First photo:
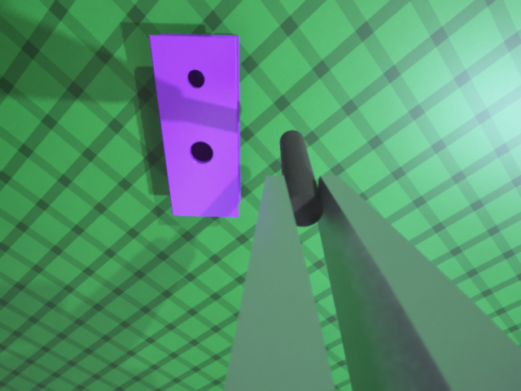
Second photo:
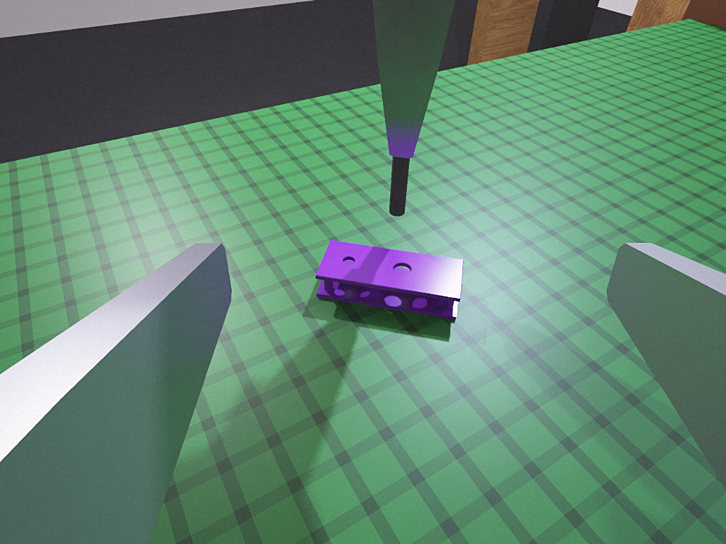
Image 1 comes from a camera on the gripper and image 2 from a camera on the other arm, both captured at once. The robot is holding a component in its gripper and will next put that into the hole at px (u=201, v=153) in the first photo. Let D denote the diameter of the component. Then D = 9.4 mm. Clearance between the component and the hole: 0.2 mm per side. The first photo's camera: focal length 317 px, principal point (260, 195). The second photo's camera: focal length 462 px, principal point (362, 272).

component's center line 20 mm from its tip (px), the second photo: (399, 182)
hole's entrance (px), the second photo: (402, 268)
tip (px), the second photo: (396, 211)
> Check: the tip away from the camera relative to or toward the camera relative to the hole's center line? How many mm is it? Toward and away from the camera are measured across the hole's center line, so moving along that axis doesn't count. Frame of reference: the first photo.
15 mm toward
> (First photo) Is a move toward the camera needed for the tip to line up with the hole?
no
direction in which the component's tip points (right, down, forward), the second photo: [-0.01, 0.72, 0.69]
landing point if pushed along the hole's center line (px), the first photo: (289, 133)
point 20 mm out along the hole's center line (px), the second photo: (405, 240)
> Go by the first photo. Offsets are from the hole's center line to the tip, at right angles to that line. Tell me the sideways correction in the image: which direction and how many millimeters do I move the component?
Left, 35 mm
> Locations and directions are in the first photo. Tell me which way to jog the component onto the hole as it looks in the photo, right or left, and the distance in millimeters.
Left, 35 millimeters
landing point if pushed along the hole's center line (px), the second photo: (395, 226)
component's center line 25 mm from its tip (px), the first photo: (296, 168)
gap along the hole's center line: 11 mm
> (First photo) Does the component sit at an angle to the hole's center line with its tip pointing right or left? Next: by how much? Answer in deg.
1° right
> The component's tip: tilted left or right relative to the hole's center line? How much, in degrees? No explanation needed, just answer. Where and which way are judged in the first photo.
1° right
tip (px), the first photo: (291, 142)
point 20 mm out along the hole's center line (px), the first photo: (191, 172)
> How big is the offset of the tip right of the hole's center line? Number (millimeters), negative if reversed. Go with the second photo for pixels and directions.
-6
